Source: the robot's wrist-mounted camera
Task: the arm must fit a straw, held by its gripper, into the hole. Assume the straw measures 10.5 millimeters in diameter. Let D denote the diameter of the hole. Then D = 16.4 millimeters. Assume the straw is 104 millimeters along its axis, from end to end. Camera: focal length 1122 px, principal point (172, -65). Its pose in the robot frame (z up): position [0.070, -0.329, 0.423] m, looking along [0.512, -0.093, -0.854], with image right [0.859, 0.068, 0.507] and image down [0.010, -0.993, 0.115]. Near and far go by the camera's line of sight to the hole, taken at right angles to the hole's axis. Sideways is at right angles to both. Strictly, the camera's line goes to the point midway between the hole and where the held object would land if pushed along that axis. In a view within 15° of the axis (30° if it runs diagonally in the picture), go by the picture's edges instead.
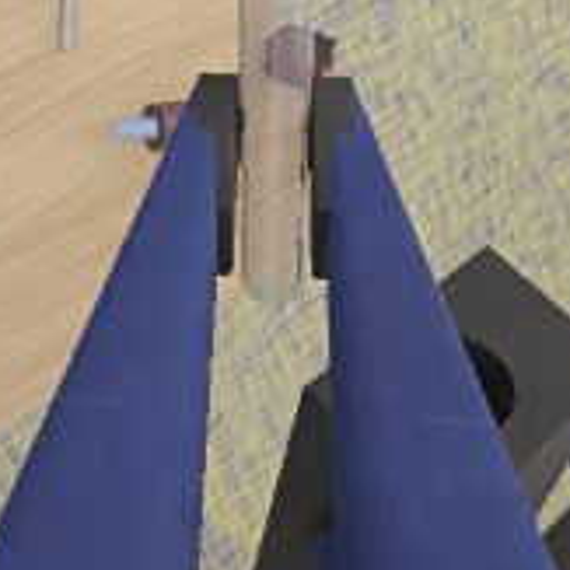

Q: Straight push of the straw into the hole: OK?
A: No. Swing the straw's tail end 8° to the right, pivoting on its tip. Shift the straw 33 mm to the right and 4 mm toward the viewer. Then slide it straight in.

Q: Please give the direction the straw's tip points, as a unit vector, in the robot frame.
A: [0.33, -0.87, -0.36]

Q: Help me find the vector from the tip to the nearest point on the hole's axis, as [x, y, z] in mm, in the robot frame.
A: [18.9, -8.9, 26.0]
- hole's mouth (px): (462, 382)
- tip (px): (271, 278)
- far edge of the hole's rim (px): (472, 339)
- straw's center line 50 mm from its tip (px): (275, 44)
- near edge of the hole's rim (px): (452, 428)
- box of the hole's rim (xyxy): [410, 335, 515, 433]
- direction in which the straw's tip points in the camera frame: [0.04, 0.83, 0.55]

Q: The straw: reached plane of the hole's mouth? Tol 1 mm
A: yes
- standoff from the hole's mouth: 1 mm
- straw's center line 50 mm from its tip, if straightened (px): (318, 65)
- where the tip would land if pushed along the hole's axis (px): (271, 282)
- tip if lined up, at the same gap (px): (464, 379)
